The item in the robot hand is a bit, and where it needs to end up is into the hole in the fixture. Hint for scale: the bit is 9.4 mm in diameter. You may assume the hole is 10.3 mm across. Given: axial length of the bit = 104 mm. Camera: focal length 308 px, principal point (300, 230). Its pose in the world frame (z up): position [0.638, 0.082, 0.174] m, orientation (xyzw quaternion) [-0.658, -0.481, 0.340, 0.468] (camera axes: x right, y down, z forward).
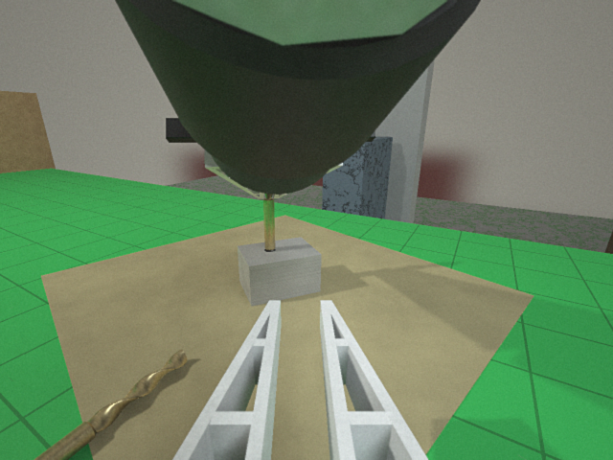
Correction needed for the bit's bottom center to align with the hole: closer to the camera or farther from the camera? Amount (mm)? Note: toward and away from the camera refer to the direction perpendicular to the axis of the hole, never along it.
Unclear from this view: probably between 2 mm closer and 8 mm farther. I'd look again from closer, or from another side.

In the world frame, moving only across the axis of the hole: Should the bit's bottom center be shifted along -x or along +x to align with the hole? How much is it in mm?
0 mm

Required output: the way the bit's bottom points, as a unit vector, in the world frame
[0.00, 0.00, -1.00]

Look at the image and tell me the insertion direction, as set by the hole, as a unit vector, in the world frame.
[0.00, 0.00, -1.00]

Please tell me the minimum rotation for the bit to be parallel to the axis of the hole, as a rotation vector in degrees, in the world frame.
[0, 0, 0]

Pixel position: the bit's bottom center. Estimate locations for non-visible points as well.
(270, 248)

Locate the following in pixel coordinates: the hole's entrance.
(270, 250)

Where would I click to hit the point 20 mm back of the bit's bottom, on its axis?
(269, 227)

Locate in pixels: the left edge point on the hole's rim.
(264, 250)

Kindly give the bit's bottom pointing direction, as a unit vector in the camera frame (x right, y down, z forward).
[0.00, 0.94, 0.33]

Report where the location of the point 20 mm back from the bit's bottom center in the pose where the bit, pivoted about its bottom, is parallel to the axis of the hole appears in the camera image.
(269, 227)

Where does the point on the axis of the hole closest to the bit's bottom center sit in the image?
(270, 248)

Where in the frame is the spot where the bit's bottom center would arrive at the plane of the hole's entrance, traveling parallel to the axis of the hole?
(270, 250)
